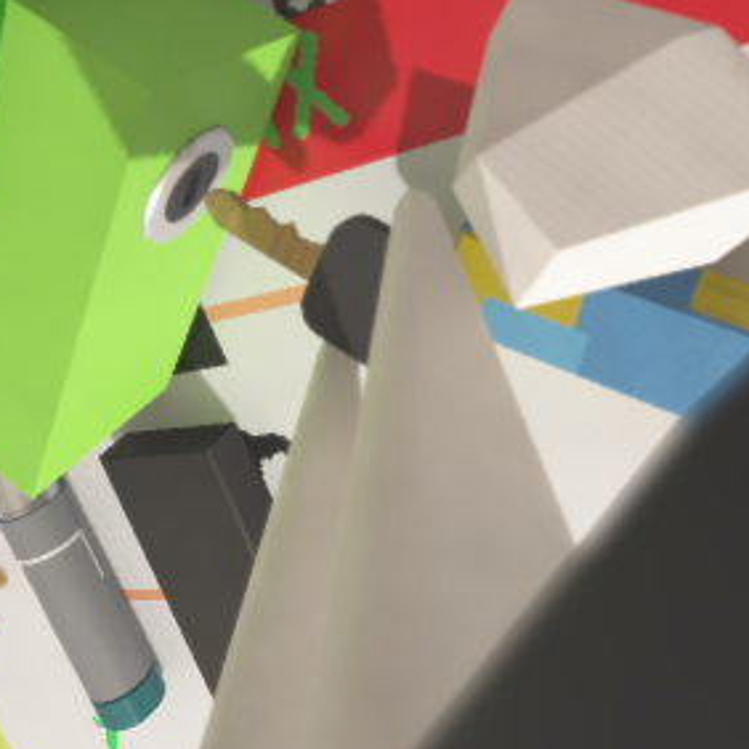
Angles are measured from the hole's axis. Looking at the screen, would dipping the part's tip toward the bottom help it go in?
No
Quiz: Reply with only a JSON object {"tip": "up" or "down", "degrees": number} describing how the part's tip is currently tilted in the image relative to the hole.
{"tip": "down", "degrees": 2.6}
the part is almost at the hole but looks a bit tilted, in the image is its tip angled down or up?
its tip is angled down.
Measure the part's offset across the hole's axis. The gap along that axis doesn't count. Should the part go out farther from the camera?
No
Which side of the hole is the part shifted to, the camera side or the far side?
The far side, 2.8 mm.
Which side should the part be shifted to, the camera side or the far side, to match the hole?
The camera side, 2.8 mm.
